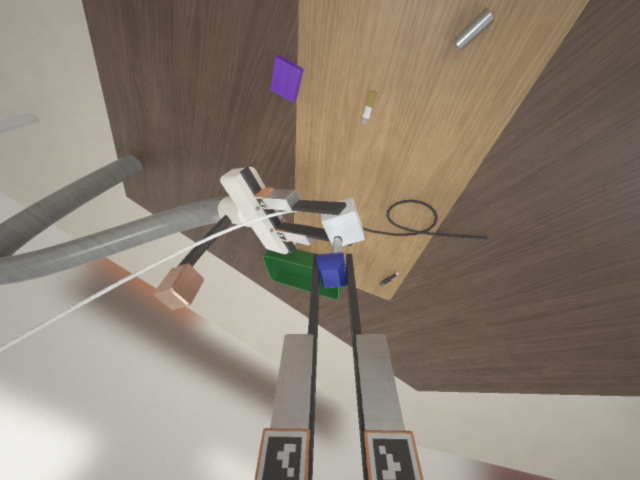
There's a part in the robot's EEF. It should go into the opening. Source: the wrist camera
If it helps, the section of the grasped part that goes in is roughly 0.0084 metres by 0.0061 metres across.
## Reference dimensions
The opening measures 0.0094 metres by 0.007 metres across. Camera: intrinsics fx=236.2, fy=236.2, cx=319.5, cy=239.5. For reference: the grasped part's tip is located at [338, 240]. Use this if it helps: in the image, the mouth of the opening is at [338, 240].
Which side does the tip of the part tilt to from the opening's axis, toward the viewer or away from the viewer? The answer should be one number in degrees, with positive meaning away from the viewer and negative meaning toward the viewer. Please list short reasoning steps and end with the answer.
If it were straight, the part would be seen about 38° from end-on
It's seen about 23° from end-on
Its rear end leans 38 - 23 = 15° toward the viewer, so its tip points away from the viewer
Final answer: 15
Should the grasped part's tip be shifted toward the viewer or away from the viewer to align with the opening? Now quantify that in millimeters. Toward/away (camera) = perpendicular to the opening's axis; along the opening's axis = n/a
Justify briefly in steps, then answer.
Tip at [338, 240], opening at [338, 240]
Gap along the axis ≈ 9.3 mm
Pushed straight in, it lands at [337, 234]
Its miss has a component of 5.7 px toward the viewer
Scale that way ≈ 0.88 px/mm
Offset = 5.7 / 0.88 = 6.5 mm
Final answer: away, 6.5 mm
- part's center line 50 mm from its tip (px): [332, 269]
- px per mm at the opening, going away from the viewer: 0.9
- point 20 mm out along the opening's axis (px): [338, 254]
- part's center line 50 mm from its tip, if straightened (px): [340, 285]
